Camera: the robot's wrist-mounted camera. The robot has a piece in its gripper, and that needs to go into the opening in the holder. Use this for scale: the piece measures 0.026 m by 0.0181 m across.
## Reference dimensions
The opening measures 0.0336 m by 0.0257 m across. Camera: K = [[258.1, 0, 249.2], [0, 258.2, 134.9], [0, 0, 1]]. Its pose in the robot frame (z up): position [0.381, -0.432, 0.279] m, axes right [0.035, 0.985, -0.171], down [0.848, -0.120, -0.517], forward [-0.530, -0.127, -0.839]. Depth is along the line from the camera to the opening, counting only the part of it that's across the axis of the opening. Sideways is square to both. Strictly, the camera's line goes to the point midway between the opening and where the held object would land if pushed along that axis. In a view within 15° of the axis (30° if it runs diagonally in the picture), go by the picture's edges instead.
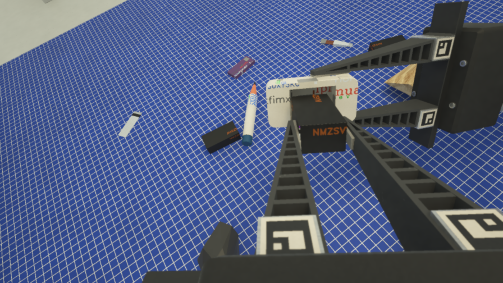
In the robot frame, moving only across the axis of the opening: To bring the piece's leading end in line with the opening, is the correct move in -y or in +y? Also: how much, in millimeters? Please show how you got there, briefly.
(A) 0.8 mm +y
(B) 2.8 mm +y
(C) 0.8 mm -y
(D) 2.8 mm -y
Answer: Move right ≈ 3.1 mm, along [-0.17, 0.95, 0.27]
Move away from the camera ≈ -0.4 mm, along [0.51, 0.32, -0.80]
y: 3.1 × 0.95 + -0.4 × 0.32 = 2.8 mm
So: B

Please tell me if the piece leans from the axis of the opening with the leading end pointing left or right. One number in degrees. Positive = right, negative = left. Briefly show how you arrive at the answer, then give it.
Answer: Leading end at (308, 106)
50 mm back along its center line: (321, 135)
If it were straight, that would be at (321, 135)
The difference has a component of 0.1 px left
At about 1.78 px/mm, that's 0.1 / 1.78 = 0.1 mm
Its back end leans asin(0.1 / 50) = 0° that way
So: 0

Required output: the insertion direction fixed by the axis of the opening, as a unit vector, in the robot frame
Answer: [-0.84, 0.00, -0.54]

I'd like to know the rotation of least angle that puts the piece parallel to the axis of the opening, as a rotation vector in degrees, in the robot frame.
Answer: [0, 0, 0]

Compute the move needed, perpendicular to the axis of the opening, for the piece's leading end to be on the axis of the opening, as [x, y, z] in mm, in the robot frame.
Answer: [-0.7, 2.8, 1.1]
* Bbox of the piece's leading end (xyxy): [290, 93, 326, 119]
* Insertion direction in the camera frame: [0.06, -0.43, 0.90]
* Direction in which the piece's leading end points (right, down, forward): [0.06, -0.43, 0.90]
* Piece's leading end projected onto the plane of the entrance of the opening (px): (308, 106)
